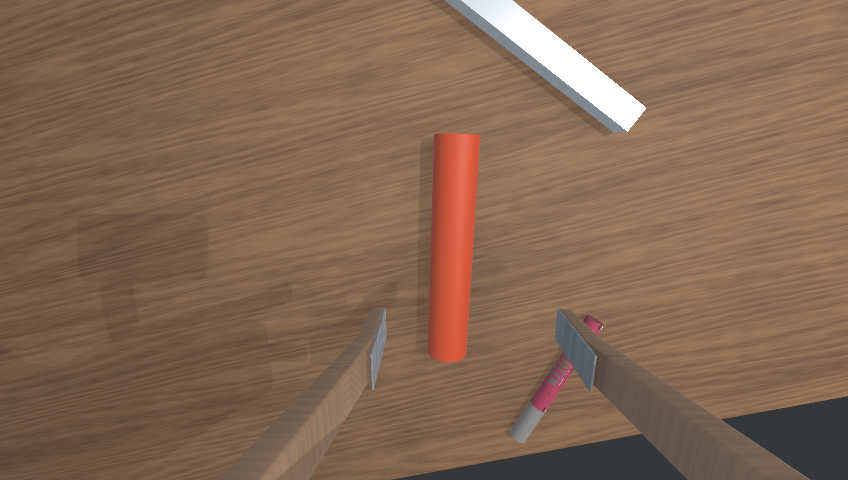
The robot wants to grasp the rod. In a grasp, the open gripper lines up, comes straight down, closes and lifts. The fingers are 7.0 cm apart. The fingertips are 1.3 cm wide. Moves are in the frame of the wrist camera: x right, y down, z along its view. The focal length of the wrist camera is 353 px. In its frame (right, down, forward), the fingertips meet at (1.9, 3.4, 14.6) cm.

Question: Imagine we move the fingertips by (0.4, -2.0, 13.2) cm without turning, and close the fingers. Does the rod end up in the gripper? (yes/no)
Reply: no

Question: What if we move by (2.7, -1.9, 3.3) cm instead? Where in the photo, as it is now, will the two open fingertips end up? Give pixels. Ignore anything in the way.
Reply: (446, 269) and (584, 270)

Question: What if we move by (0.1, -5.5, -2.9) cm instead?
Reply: (379, 176) and (591, 176)

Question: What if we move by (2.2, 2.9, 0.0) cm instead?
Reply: (438, 391) and (608, 393)

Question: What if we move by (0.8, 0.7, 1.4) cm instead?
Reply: (407, 331) and (562, 333)

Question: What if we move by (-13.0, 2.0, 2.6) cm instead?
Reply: (126, 351) and (268, 352)

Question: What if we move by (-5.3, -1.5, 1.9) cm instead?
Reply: (276, 280) and (425, 280)

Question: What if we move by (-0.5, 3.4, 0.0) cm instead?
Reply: (374, 404) and (544, 406)

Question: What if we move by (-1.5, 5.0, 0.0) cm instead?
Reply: (349, 443) and (518, 446)
